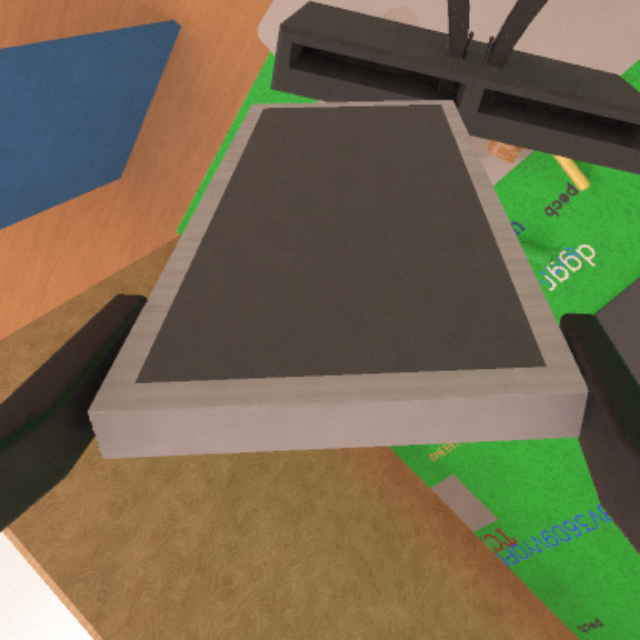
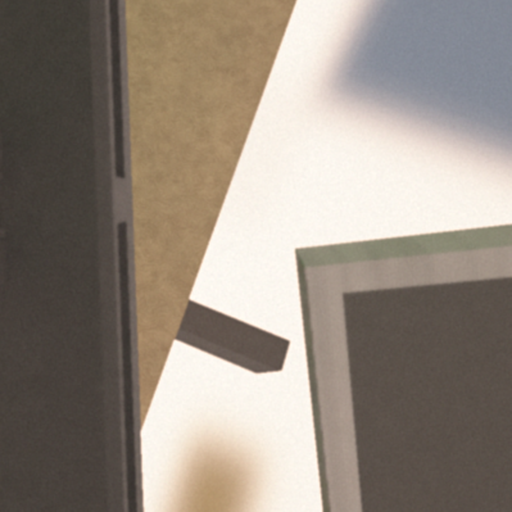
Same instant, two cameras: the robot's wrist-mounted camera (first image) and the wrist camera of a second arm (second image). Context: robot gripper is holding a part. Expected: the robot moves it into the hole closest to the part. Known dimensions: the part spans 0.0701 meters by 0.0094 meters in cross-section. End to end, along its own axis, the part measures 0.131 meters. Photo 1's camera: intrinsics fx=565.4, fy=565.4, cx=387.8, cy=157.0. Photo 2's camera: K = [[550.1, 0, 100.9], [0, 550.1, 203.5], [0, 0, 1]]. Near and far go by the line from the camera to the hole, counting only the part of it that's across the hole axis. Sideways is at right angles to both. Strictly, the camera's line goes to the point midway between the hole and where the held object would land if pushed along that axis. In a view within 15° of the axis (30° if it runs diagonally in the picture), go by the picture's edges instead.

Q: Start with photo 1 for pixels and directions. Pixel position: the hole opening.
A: (376, 75)
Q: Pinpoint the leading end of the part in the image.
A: (353, 114)
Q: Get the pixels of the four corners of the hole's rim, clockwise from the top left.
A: (291, 42), (466, 83), (459, 107), (287, 67)
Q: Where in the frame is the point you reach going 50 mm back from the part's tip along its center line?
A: (351, 176)
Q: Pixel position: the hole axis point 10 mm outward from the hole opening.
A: (375, 82)
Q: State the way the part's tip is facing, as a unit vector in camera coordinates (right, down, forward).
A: [-0.05, -0.41, 0.91]
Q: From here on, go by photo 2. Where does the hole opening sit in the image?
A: (129, 428)
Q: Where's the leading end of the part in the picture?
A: (319, 448)
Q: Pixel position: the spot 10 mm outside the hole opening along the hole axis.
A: (188, 431)
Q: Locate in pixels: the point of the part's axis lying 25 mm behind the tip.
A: (479, 441)
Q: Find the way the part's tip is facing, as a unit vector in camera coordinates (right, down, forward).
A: [-0.97, 0.13, 0.20]
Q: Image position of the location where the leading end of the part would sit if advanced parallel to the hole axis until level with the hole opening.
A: (135, 439)
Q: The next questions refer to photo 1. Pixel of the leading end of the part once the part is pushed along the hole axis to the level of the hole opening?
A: (361, 88)
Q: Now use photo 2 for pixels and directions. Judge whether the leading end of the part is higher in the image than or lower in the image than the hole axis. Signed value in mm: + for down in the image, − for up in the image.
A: 1.8
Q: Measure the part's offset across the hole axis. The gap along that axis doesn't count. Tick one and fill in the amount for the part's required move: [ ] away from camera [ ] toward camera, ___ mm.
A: Toward camera, 8.0 mm
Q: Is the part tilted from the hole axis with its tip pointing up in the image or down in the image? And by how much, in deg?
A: Down, 5°
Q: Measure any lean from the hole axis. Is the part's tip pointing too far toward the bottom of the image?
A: Yes
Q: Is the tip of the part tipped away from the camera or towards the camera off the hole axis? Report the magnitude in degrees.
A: Away, 3°
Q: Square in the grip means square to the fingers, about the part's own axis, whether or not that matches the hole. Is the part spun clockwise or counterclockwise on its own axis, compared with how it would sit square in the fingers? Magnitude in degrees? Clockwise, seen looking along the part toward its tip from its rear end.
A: Counterclockwise, 1°
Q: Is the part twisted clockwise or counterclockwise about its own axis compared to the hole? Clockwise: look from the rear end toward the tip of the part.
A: Counterclockwise
